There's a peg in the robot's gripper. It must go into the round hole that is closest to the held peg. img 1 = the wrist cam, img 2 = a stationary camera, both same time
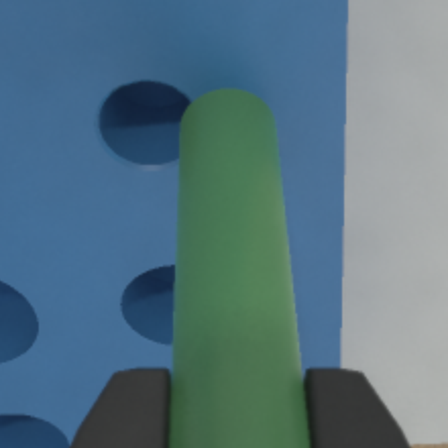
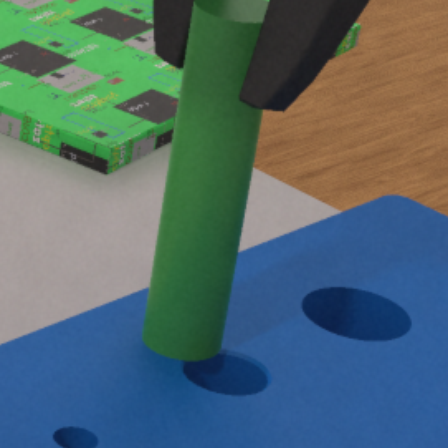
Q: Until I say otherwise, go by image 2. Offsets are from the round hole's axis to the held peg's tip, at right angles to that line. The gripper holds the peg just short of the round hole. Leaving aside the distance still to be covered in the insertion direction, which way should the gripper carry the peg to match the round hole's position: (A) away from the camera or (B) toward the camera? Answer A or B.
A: B
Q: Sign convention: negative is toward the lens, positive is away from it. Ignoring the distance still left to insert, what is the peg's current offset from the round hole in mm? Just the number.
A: 11.0
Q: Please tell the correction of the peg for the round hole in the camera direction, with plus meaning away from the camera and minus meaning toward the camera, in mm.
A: -11.0 mm
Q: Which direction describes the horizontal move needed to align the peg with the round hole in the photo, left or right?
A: Right
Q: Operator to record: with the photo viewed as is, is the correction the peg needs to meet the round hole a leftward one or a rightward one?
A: Rightward
